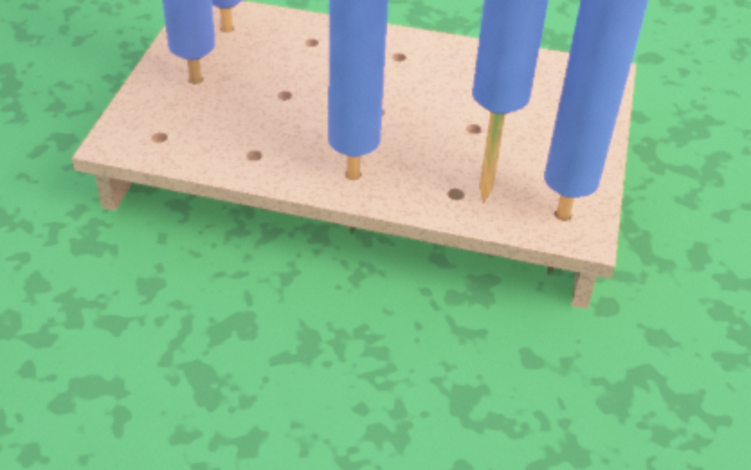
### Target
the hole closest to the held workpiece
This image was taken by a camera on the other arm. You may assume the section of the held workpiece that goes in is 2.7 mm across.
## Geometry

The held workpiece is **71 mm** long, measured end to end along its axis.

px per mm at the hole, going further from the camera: 3.6
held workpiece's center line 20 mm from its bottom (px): x=497, y=118
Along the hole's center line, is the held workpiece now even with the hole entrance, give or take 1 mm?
yes
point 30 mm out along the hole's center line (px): x=473, y=63
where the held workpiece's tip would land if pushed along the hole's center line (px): x=483, y=203
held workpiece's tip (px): x=483, y=202
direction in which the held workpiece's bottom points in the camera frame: [0.00, 0.72, 0.70]
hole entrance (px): x=455, y=194
